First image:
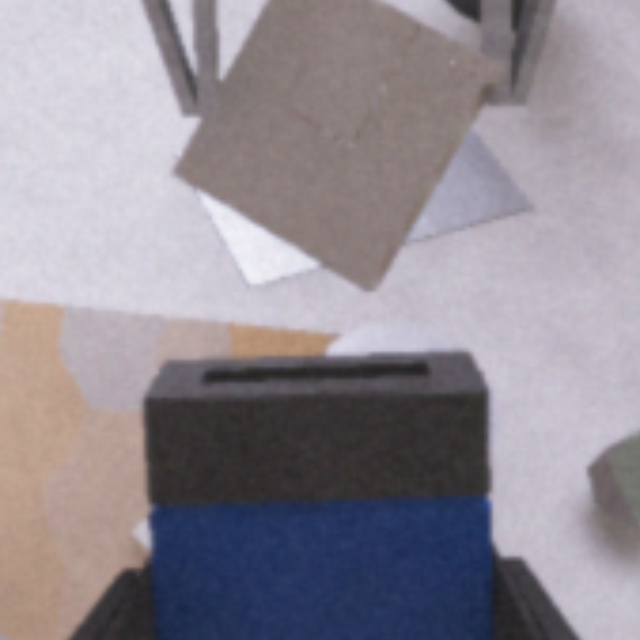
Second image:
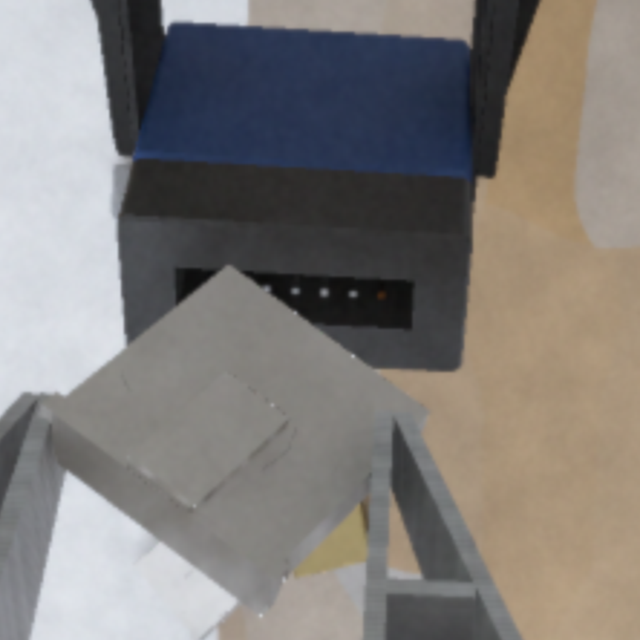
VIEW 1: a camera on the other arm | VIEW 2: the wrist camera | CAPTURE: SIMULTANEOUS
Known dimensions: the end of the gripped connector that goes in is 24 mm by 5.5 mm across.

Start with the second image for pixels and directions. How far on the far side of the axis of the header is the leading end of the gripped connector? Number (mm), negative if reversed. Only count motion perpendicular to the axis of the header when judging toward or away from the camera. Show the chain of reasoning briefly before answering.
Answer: The second image: leading end at [324, 354], header at [294, 299]
The first image: leading end at [272, 233], header at [316, 372]
Let g be the gap along the axis, d the offset away from the second image's camera, and s the offset to the right in the second image
s ≈ 3.4 mm
In the second image it looks 4.8 mm out along the axis: 0.58 g + 0.82 d - 0.01 s = 4.8
In the first image it looks 14.5 mm out along the axis: 0.97 g + 0.24 d + 0.02 s = 14.5
Solving: g = 16.3 mm, d = -5.6 mm
Final answer: -5.6
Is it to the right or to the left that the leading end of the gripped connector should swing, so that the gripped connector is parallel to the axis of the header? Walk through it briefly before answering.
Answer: Leading end at [324, 354]
20 mm back along its center line: [193, 472]
If it were straight, that would be at [311, 493]
The difference has a component of 120.0 px to the left
At about 11.53 px/mm, that's 120.0 / 11.53 = 10.4 mm
Its tail end leans asin(10.4 / 20) = 31° that way, so its leading end points to the right
Final answer: left
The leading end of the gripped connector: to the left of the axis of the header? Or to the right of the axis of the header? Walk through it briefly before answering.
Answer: Leading end at [324, 354], header at [294, 299]
Gap along the axis ≈ 16.2 mm
Pushed straight in, it lands at [332, 258]
Its miss has a component of 33.6 px to the right
Scale that way ≈ 9.76 px/mm
Offset = 33.6 / 9.76 = 3.4 mm
Final answer: right
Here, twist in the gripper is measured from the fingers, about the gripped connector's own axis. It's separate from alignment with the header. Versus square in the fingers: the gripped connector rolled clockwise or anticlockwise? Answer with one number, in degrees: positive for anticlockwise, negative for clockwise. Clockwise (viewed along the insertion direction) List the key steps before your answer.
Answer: Across its leading end, its midline runs from [225, 282] to [424, 427]
Square in the fingers, that would run from [222, 307] to [430, 404]
So it's rolled about 15° clockwise
Final answer: -15
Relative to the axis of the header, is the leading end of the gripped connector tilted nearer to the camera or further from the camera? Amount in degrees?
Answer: nearer, 5 degrees
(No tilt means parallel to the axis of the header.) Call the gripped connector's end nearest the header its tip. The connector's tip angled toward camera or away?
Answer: toward
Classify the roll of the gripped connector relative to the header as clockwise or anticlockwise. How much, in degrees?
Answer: clockwise, 16 degrees
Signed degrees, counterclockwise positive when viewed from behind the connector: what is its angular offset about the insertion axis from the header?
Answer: -16
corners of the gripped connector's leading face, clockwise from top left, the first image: [169, 174], [187, 179], [376, 292], [365, 292]
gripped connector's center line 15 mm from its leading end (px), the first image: [344, 106]
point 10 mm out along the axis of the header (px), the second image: [288, 357]
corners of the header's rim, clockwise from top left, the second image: [174, 267], [414, 280], [411, 329], [176, 316]
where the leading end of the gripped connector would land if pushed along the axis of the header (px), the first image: [278, 386]
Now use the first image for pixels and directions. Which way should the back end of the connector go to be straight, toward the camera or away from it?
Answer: Toward the camera, by 2°.
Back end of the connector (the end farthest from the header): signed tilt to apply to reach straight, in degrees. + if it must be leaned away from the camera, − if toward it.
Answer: -2°
